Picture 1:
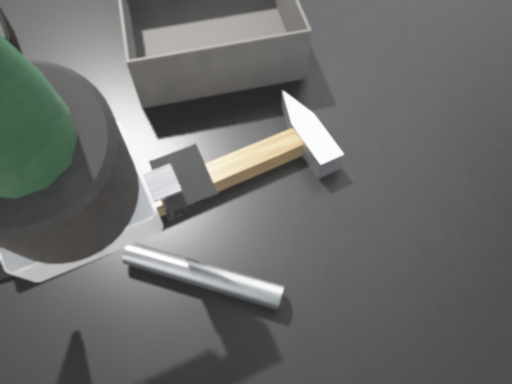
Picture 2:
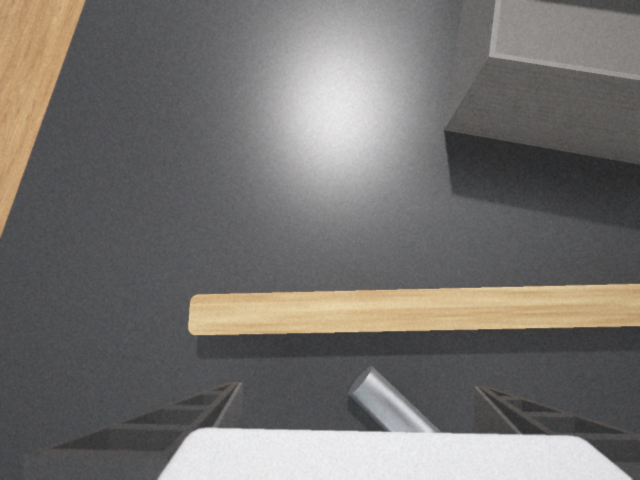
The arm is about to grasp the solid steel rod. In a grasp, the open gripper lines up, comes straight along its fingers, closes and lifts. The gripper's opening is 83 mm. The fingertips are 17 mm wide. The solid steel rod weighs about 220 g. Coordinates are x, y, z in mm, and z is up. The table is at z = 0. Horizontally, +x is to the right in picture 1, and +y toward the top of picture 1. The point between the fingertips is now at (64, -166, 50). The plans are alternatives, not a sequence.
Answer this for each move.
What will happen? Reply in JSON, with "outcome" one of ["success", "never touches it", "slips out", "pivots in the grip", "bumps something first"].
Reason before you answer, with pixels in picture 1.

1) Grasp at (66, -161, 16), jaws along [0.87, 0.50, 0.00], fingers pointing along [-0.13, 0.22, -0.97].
Open fingertips: (69, 273) and (174, 221)
Their height above the table: 16 mm
Way in: clear.
The fingers overlap it by 3 mm from their tips.
They meet a corner or a slope.
That's too steep for friction to hold.
Answer: {"outcome": "slips out"}

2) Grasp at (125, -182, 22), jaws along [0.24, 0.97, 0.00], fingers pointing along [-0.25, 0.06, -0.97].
Open fingertips: (180, 328) and (216, 219)
Their height above the table: 22 mm
Way in: clear.
Between the pads: nothing. They close 3 mm short of it.
Answer: {"outcome": "never touches it"}

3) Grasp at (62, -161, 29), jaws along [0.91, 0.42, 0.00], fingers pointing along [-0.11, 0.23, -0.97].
Open fingertips: (55, 262) and (167, 217)
Their height above the table: 29 mm
Way in: clear.
Between the pads: nothing. They close 10 mm short of it.
Answer: {"outcome": "never touches it"}

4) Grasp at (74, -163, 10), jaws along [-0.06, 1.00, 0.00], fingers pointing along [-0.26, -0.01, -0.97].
Open fingertips: (138, 205) and (130, 307)
Their height above the table: 10 mm
Way in: a finger hits the hammer at (150, 199).
Answer: {"outcome": "bumps something first"}
